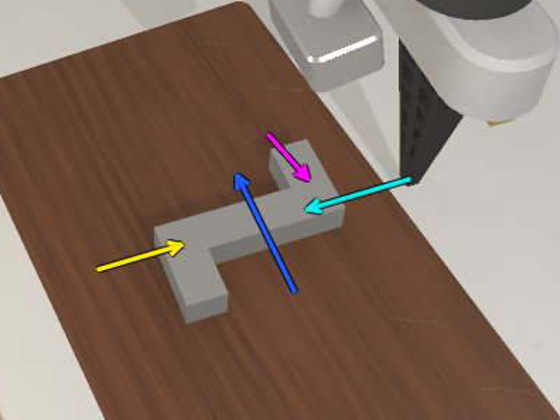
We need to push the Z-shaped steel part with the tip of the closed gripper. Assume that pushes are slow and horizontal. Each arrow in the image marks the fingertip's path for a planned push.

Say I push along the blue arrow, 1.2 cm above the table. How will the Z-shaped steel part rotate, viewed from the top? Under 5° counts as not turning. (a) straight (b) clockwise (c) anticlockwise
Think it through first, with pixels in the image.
The push goes from (294, 291) to (237, 175).
In the image, it goes mostly up.
The center of mass is at (249, 226).
The push's line passes right of the center of mass.
Pushing up, right of the center of mass, turns it counterclockwise.
Answer: c
